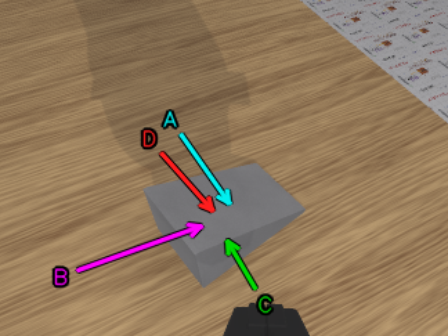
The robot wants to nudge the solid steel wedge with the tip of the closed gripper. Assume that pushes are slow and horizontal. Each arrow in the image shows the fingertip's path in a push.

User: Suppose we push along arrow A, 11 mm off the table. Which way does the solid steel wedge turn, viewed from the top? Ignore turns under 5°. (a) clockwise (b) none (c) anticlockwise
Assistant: a
